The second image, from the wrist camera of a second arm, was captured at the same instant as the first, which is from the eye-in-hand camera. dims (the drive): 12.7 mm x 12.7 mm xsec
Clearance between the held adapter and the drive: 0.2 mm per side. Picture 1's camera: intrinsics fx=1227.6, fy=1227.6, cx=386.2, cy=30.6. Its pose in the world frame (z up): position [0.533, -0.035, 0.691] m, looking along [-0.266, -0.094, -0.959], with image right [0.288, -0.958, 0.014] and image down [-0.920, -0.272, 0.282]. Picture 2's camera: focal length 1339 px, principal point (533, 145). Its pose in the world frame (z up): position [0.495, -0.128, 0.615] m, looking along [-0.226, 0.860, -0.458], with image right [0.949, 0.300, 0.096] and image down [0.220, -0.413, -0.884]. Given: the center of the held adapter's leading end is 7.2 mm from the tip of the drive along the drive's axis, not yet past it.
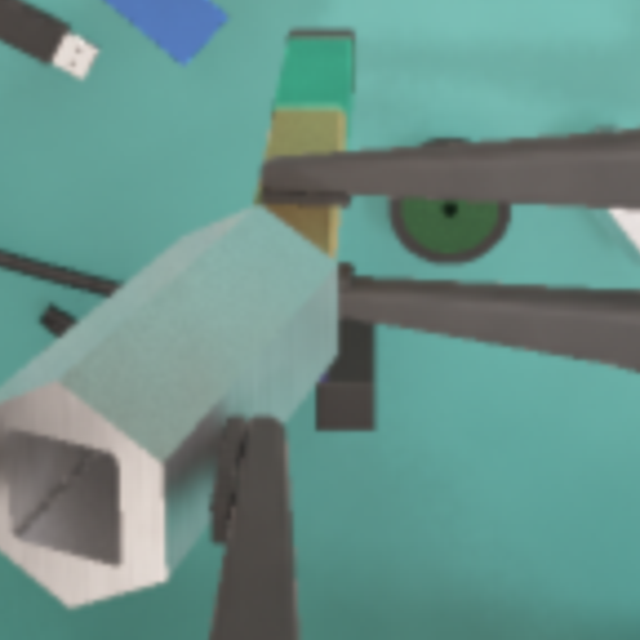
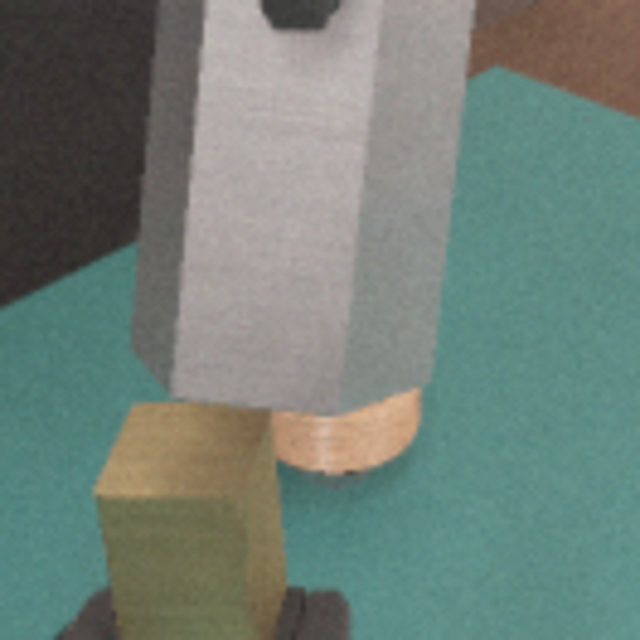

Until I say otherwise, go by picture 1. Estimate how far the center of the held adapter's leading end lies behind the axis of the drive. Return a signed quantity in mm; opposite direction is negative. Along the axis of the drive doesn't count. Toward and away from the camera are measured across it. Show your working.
Picture 1: leading end at (260, 293), drive at (282, 315)
Picture 2: leading end at (280, 368), drive at (186, 447)
Let g be the gap along the axis, d the offset away from picture 1's camera, and s the offset to the right in picture 1
s ≈ -3.4 mm
In picture 1 it looks -2.4 mm out along the axis: 0.57 g + 0.82 d + 0.01 s = -2.4
In picture 2 it looks 8.6 mm across the axis (right is positive): -0.88 d - 0.48 s = 8.6
Solving: g = 7.2 mm, d = -7.9 mm
=> -7.9
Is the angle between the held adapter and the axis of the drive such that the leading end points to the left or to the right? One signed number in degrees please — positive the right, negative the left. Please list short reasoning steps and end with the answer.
Leading end at (260, 293)
30 mm back along its center line: (146, 411)
If it were straight, that would be at (231, 446)
The difference has a component of 90.1 px to the left
At about 9.02 px/mm, that's 90.1 / 9.02 = 10.0 mm
Its rear end leans asin(10.0 / 30) = 19° that way, so its leading end points to the right
=> 19
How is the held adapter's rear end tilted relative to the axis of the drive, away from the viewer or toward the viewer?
Toward
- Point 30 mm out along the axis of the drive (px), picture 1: (258, 462)
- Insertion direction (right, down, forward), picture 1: [0.01, -0.37, 0.93]
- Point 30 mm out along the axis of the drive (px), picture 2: (145, 137)
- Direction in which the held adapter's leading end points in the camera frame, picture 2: [-0.12, 0.99, 0.12]
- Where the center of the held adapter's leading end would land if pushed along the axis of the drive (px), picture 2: (286, 435)
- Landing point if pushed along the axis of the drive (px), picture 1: (266, 264)
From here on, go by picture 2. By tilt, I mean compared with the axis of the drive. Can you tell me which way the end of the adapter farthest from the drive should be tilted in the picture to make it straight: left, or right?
Left
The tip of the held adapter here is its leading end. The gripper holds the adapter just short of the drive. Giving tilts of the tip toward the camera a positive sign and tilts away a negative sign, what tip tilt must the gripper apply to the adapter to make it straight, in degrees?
-16°
